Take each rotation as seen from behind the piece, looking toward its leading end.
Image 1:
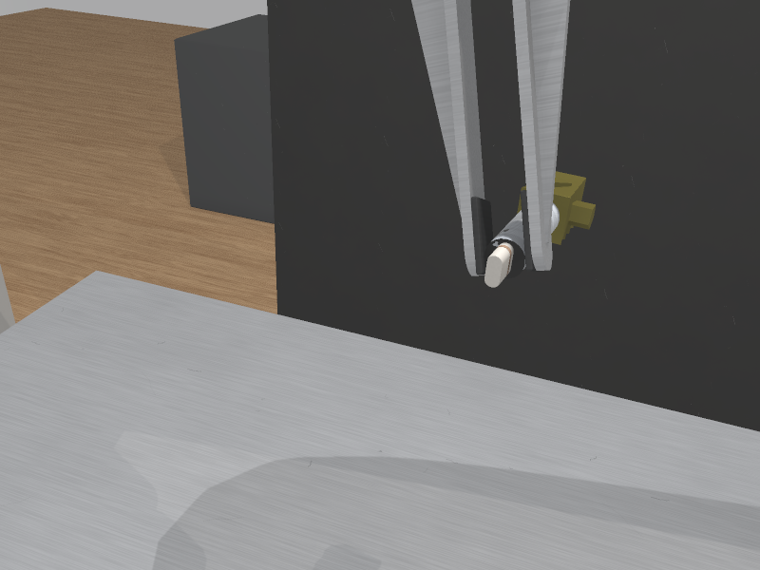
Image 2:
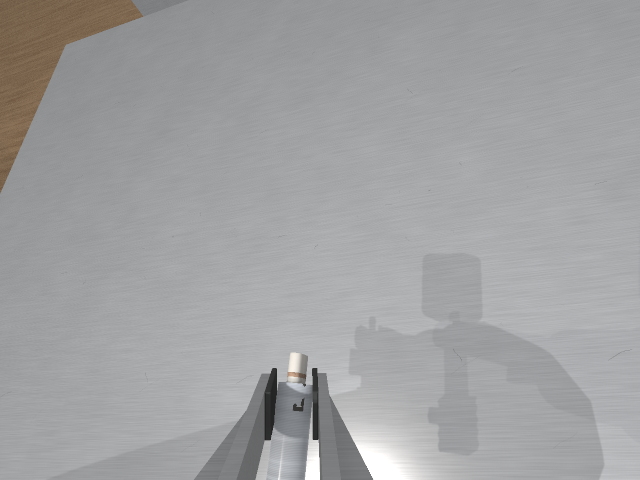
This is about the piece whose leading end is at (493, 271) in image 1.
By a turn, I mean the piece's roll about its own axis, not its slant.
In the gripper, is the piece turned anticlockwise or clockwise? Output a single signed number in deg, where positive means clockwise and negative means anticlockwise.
-18.8
